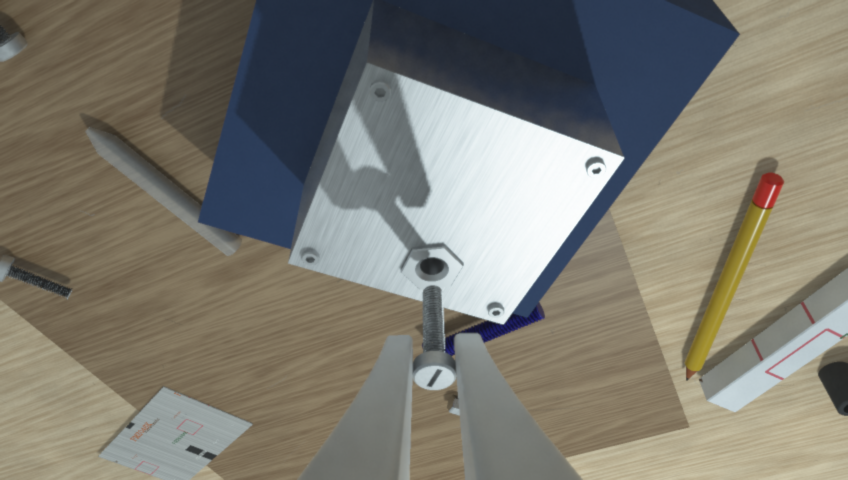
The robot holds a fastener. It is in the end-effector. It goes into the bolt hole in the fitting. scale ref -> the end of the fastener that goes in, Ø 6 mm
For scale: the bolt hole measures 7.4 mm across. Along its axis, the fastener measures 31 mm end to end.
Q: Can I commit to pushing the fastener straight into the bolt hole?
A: Yes. It's lined up and straight, so slide it straight in.
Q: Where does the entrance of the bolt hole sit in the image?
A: x=432, y=269
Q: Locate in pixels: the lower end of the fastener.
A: x=432, y=291
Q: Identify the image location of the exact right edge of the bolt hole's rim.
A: x=444, y=269
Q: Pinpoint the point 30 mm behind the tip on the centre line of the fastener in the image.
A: x=434, y=374
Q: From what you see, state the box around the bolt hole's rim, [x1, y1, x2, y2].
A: [419, 260, 444, 278]
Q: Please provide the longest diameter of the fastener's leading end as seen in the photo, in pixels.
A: 20 px
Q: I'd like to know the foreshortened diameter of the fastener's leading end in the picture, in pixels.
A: 14 px
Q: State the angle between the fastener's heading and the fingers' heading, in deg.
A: 29°
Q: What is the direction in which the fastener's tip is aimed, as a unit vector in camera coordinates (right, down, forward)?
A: [-0.01, -0.67, 0.75]
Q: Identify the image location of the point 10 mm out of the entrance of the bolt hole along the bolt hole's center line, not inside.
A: x=432, y=293
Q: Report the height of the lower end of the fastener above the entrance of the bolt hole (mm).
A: 9 mm
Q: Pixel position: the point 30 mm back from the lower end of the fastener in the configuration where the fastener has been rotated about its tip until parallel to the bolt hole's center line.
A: x=434, y=373
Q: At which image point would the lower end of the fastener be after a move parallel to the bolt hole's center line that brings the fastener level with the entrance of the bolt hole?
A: x=432, y=270
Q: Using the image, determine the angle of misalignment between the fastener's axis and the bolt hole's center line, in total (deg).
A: 1°
